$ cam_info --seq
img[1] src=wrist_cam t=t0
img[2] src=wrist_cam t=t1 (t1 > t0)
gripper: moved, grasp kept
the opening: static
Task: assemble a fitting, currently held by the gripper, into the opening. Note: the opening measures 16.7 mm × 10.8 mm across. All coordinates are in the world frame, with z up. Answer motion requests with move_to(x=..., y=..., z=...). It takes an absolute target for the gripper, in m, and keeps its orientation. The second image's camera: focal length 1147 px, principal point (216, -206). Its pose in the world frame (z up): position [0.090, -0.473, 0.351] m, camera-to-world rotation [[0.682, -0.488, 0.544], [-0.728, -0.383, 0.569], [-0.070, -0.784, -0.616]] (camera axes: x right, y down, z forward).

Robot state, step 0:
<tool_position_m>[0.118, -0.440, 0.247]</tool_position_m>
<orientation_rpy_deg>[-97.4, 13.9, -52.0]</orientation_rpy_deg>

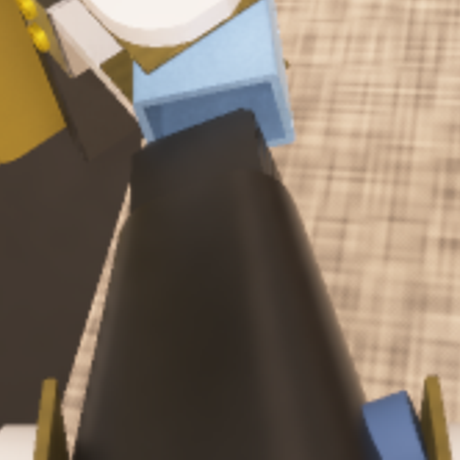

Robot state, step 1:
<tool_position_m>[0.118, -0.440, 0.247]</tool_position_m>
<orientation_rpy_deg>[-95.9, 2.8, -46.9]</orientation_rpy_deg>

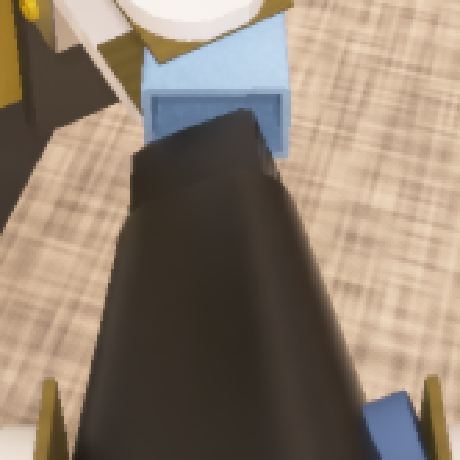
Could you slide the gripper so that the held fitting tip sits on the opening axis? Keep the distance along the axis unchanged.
move_to(x=0.119, y=-0.441, z=0.246)

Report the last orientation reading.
[-95.9, 2.8, -46.9]
